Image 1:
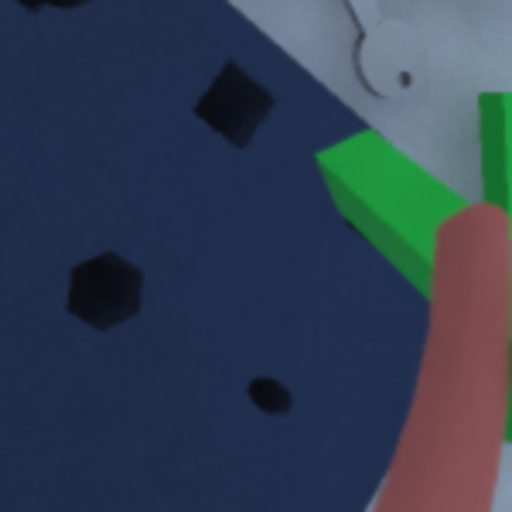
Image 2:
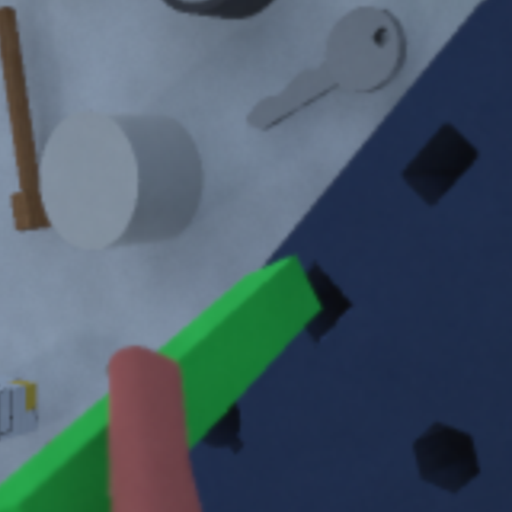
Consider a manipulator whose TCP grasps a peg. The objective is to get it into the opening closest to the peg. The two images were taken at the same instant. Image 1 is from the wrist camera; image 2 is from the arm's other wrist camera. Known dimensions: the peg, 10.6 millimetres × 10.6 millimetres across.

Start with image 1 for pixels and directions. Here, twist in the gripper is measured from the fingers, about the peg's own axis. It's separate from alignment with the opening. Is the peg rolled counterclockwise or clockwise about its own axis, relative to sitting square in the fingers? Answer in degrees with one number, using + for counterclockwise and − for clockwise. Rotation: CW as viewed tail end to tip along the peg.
-25
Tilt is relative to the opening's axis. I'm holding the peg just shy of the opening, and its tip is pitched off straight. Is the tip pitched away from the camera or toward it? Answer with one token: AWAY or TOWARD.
AWAY
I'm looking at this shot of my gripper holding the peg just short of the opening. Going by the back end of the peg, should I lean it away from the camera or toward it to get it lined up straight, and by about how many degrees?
Away from the camera, 11°
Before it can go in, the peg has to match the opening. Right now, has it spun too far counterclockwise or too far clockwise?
clockwise
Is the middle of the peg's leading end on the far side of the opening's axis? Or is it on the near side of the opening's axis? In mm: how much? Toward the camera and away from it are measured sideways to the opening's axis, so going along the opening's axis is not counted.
far side, 7.8 mm
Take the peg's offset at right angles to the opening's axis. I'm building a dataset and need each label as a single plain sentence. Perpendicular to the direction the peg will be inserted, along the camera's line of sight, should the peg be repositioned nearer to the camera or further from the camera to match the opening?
It should be repositioned nearer to the camera.
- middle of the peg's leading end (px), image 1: [353, 168]
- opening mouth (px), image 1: [236, 105]
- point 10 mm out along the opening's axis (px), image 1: [260, 104]
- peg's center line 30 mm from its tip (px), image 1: [417, 224]
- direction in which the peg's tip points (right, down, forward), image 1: [-0.45, -0.31, 0.84]
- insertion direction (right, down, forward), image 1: [-0.63, -0.06, 0.77]
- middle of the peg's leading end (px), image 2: [282, 291]
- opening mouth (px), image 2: [315, 303]
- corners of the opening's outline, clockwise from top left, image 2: [314, 262], [351, 305], [315, 344], [280, 302]
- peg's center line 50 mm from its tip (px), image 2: [162, 406]
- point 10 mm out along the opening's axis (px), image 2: [288, 309]
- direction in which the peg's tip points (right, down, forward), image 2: [0.47, -0.38, 0.80]
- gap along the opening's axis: 30.0 mm
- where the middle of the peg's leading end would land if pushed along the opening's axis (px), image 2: [366, 276]
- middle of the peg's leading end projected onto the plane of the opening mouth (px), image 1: [274, 164]
